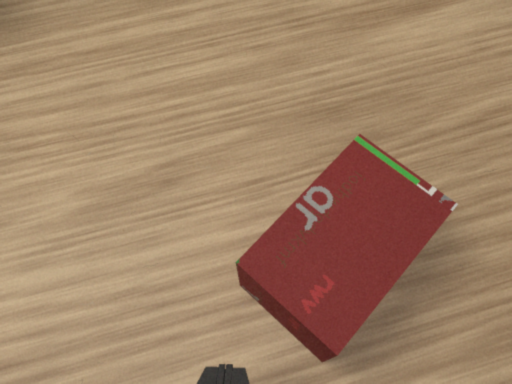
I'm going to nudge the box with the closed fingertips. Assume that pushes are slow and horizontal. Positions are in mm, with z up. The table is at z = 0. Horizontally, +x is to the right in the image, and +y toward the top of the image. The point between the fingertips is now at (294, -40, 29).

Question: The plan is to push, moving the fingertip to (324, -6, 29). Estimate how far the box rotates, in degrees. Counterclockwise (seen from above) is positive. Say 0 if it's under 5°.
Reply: 0
